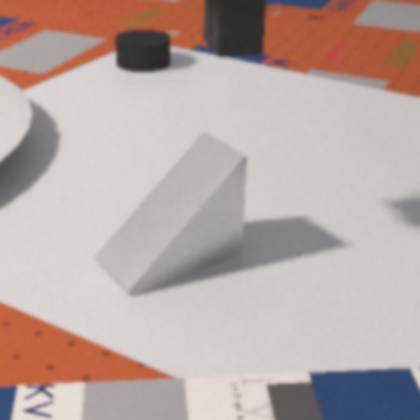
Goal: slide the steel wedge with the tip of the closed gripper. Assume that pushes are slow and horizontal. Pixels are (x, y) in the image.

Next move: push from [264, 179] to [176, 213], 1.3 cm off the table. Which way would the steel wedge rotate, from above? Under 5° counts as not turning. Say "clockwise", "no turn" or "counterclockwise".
counterclockwise
